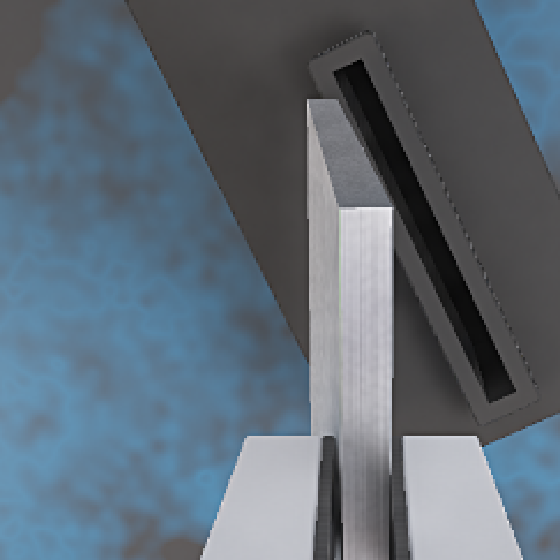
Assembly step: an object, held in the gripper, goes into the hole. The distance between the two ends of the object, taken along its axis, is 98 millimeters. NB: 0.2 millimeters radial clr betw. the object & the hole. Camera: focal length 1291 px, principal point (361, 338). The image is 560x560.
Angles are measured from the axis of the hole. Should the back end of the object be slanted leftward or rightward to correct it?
It should be slanted leftward.
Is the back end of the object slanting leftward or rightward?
It slants rightward.
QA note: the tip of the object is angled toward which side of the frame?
Left
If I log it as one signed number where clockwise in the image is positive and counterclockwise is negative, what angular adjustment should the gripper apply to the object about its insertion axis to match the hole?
-25°
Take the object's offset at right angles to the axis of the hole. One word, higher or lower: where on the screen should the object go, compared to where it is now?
higher
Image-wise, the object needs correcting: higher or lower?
Higher
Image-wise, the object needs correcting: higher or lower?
Higher
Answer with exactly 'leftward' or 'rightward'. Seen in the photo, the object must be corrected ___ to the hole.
rightward
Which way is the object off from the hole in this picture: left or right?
left
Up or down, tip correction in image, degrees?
Down 2°
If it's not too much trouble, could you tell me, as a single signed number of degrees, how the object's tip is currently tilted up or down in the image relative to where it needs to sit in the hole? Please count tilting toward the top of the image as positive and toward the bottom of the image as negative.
+2°
